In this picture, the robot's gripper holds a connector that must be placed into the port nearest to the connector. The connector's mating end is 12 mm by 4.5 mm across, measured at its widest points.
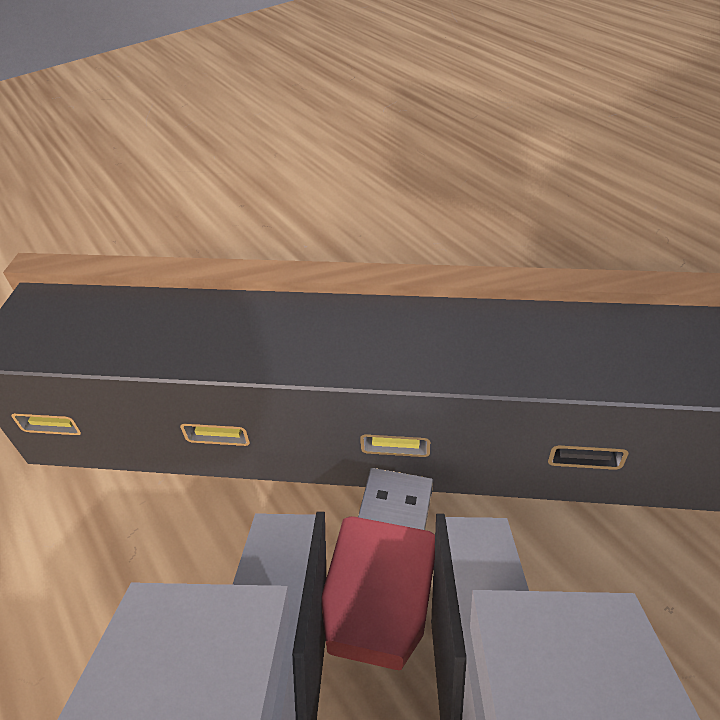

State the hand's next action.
Tilt the connector's back end 6° right and 3° to the far side, pivoting on its tip. Twist it 2° counterclockwise, as seen from its back end. Shift the connector 2 mm left and 2 mm to the far side. Then slide it straight in.

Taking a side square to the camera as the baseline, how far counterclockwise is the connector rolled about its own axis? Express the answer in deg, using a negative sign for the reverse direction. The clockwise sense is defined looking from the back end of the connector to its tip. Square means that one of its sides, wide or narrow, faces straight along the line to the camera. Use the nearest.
5
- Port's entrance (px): (395, 445)
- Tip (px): (401, 479)
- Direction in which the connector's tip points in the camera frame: [0.22, -0.66, 0.72]
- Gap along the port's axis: 9 mm
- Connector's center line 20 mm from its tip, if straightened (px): (393, 581)
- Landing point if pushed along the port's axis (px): (404, 440)
